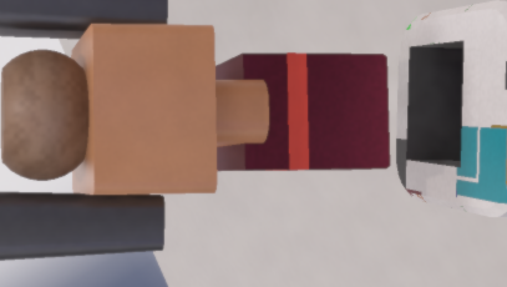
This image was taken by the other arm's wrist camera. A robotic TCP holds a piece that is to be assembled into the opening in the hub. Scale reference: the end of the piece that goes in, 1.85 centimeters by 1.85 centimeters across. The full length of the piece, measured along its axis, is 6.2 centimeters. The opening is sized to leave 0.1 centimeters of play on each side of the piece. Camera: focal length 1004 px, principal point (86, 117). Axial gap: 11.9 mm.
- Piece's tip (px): (367, 114)
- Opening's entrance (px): (433, 103)
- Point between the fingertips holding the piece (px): (159, 116)
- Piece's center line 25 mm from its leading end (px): (223, 115)
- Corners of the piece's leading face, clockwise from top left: (347, 68), (387, 56), (390, 166), (349, 167)
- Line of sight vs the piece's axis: 68°
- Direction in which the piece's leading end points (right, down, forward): [0.99, 0.00, 0.11]
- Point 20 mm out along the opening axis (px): (320, 101)
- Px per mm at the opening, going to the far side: 2.7
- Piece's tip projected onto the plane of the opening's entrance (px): (434, 116)
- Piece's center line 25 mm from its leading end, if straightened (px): (223, 111)
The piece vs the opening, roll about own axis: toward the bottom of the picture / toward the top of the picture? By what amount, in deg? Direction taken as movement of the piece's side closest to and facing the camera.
5° up
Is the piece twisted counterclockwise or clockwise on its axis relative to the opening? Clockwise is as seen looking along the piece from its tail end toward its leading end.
Counterclockwise
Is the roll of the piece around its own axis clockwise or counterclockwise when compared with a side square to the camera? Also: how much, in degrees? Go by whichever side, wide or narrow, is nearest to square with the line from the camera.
4° counterclockwise
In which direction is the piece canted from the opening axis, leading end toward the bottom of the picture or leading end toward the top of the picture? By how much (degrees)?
1° up
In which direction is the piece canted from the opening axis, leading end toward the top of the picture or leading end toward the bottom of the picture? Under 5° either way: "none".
none
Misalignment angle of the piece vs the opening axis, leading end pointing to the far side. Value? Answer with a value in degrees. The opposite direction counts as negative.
0
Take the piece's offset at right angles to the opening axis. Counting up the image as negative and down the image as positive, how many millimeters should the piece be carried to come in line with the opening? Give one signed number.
-2.1 mm
